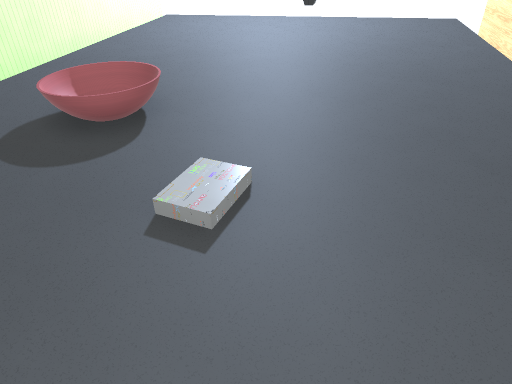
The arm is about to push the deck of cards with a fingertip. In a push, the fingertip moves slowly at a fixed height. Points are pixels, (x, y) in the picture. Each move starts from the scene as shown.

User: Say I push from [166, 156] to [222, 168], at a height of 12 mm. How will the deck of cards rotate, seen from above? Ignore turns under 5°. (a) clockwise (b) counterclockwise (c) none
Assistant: a

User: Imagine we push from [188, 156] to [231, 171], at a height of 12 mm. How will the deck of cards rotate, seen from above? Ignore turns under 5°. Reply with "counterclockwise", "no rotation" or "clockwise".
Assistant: clockwise

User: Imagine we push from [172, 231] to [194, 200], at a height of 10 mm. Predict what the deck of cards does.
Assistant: It slides along with almost no turn.
